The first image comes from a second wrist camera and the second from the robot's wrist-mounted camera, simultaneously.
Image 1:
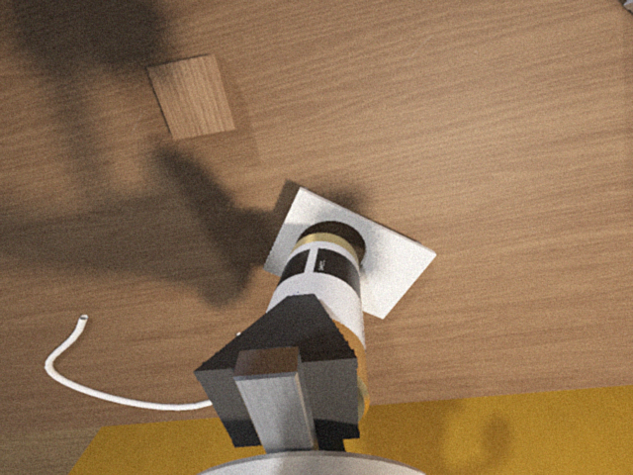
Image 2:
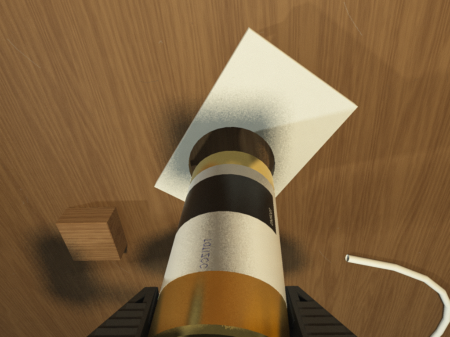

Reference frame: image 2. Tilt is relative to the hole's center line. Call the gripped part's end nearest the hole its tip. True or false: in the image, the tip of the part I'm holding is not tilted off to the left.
True
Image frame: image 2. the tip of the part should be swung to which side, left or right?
left
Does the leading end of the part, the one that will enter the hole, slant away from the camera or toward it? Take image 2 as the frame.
toward
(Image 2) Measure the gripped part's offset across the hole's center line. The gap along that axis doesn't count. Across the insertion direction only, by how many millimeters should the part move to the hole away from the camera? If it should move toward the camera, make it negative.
-5.5 mm
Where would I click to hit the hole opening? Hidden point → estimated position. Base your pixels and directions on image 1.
(330, 253)
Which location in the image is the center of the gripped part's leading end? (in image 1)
(323, 263)
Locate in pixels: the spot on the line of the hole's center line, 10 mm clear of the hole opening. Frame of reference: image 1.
(330, 260)
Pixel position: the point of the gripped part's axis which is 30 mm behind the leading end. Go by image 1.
(319, 286)
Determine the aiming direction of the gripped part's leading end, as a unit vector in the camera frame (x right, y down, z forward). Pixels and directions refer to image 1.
[0.11, -0.43, 0.90]
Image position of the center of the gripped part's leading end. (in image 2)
(232, 184)
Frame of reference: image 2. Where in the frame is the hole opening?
(231, 166)
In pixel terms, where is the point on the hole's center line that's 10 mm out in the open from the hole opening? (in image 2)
(231, 174)
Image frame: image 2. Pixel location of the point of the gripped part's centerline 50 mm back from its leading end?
(227, 242)
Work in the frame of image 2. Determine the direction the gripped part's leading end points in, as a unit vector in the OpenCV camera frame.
[0.06, -0.59, 0.81]
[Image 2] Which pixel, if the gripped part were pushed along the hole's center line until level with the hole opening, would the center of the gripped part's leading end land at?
(232, 173)
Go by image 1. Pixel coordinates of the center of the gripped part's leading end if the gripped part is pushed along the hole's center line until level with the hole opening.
(323, 254)
